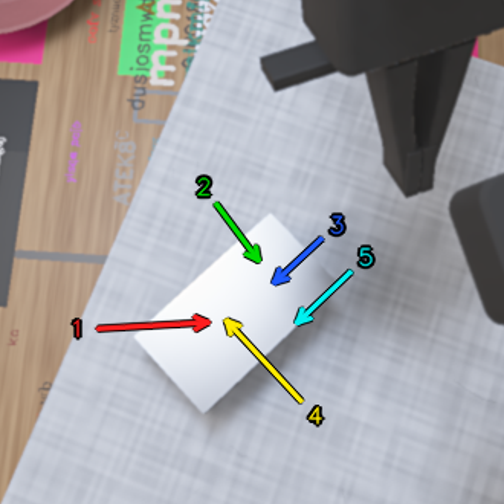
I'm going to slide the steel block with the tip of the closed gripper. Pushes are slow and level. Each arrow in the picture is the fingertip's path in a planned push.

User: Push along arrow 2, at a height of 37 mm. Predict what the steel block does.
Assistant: It slides, and turns clockwise by about 20° (seen from above).
